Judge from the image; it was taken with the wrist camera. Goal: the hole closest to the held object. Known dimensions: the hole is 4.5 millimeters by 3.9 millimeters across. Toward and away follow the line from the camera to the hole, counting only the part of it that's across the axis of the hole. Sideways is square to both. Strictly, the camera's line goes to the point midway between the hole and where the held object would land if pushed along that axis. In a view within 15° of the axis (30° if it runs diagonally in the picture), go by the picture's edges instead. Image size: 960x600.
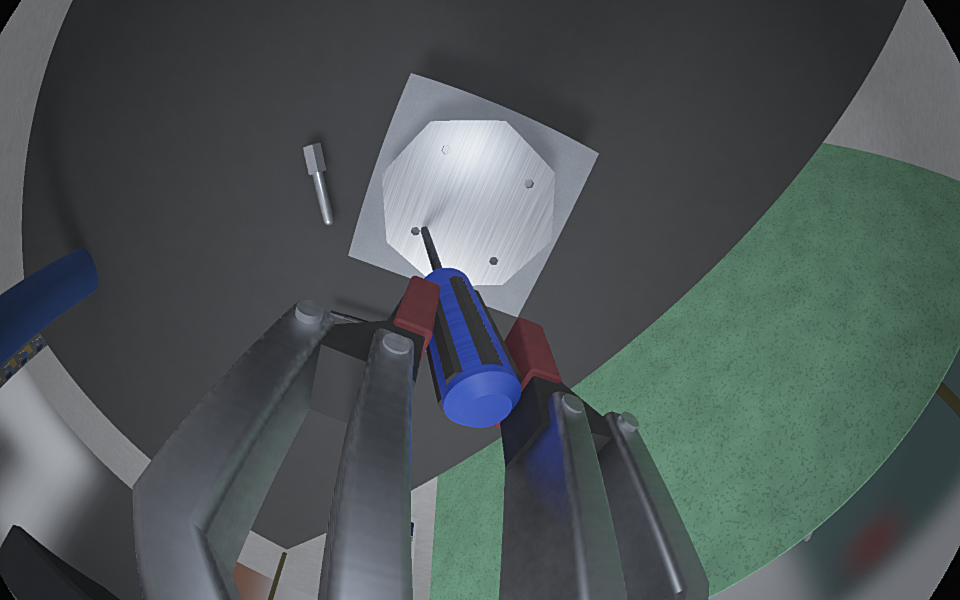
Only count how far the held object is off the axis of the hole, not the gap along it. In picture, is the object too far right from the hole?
Yes

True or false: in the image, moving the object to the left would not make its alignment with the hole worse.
True

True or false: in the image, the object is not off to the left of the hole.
True

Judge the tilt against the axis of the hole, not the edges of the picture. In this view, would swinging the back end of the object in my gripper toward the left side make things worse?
No

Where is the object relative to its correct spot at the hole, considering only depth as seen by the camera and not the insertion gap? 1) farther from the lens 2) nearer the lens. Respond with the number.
2

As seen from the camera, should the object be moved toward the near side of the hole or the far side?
far

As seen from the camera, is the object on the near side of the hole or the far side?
near
